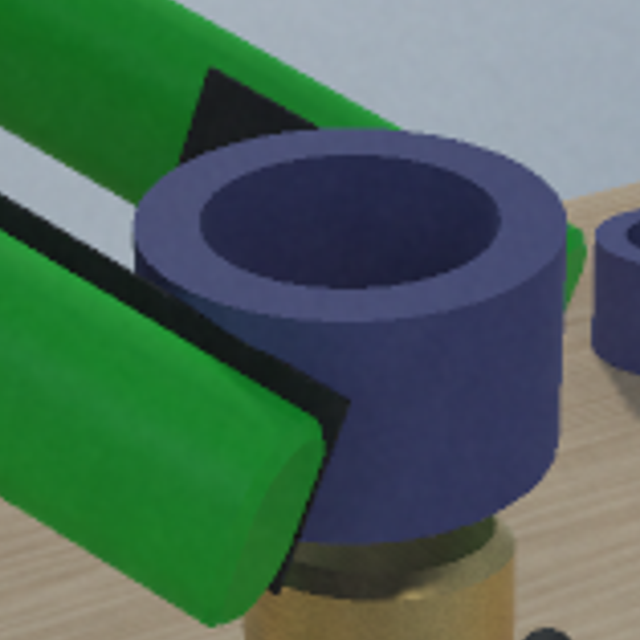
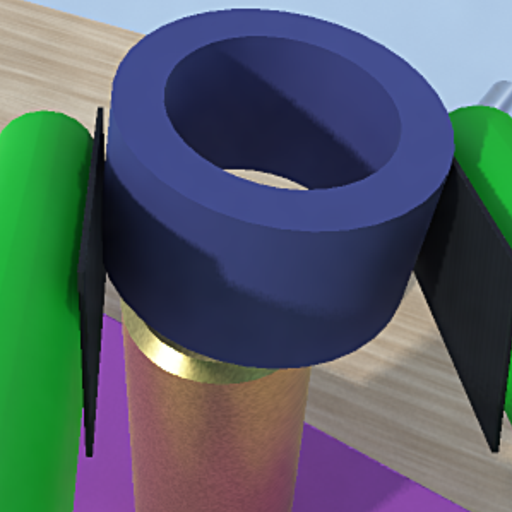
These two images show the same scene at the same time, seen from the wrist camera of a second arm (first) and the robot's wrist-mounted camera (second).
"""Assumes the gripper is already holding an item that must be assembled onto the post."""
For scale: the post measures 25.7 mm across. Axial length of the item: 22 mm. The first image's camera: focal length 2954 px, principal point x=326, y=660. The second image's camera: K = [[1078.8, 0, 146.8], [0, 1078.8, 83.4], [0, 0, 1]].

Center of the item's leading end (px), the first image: x=351, y=435
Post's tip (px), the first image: x=378, y=523
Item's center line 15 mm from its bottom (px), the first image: x=350, y=287
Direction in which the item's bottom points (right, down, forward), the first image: [0.01, 0.82, 0.57]
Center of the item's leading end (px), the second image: x=251, y=242
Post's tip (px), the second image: x=219, y=288
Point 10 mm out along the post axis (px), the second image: x=221, y=238
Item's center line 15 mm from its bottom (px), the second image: x=272, y=151
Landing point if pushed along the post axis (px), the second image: x=248, y=293
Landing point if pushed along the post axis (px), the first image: x=352, y=536
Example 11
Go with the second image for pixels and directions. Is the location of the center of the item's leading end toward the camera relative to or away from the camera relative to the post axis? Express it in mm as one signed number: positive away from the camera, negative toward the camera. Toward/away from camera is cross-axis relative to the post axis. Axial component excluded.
-0.4
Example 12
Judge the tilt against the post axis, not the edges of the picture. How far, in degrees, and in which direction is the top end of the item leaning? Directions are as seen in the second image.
6° to the right
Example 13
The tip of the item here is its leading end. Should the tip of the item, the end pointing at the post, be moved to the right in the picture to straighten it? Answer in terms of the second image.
Yes
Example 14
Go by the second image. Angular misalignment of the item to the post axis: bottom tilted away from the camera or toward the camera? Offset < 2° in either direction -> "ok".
Toward
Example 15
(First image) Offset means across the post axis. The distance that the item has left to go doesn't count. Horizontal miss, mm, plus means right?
-2.4 mm
